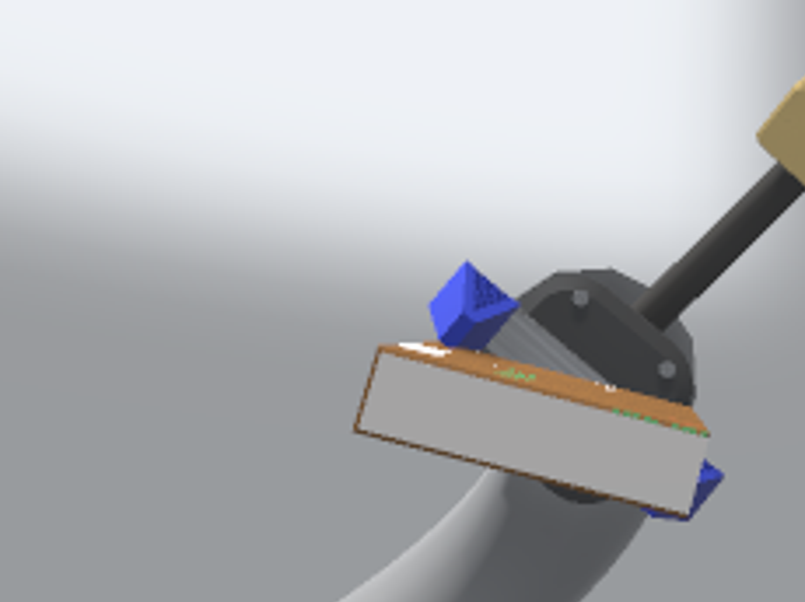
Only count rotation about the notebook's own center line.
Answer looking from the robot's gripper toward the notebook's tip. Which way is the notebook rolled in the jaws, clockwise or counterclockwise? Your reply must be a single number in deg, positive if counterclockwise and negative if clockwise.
-24
